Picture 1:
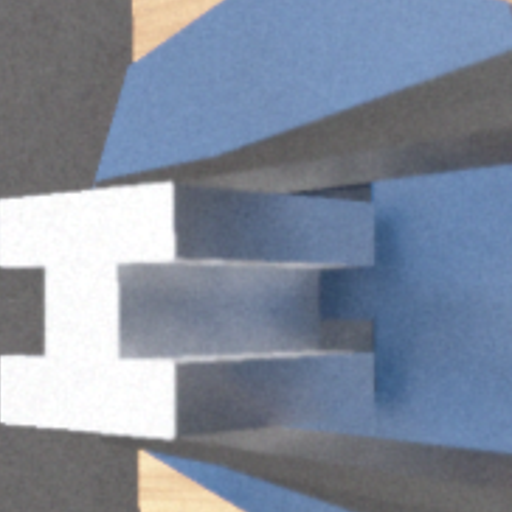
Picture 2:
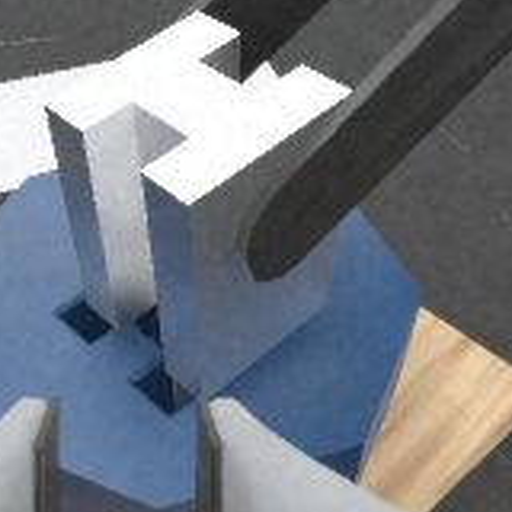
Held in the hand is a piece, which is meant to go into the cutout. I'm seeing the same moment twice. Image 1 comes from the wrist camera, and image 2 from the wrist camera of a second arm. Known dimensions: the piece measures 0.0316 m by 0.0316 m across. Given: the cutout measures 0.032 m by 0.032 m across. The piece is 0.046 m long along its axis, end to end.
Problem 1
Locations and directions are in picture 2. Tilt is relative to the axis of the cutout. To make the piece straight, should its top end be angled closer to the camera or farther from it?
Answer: It should be angled farther from the camera.

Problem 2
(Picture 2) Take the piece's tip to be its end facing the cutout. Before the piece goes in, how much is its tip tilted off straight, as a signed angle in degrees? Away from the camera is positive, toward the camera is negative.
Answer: +1.7°

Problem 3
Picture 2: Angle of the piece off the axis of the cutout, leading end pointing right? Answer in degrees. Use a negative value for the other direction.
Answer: 2.6

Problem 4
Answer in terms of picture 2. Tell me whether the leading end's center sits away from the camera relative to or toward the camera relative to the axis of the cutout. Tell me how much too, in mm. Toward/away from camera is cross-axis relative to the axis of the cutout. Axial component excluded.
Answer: toward, 0.7 mm

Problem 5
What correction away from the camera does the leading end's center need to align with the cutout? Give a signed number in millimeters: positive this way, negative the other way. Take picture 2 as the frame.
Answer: 0.7

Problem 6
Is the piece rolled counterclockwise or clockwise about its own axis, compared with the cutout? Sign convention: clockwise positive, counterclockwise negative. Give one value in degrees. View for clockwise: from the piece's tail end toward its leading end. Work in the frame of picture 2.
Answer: 0.1
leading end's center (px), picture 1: (284, 309)
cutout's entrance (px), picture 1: (277, 282)
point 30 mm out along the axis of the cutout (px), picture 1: (165, 281)
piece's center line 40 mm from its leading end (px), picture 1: (112, 310)
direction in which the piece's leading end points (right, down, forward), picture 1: [0.73, 0.00, 0.68]
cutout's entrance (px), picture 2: (175, 314)
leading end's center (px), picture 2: (205, 303)
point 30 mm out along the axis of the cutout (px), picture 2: (172, 194)
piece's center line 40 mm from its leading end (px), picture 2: (195, 131)
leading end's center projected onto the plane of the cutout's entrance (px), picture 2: (205, 317)
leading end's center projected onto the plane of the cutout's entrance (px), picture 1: (298, 309)
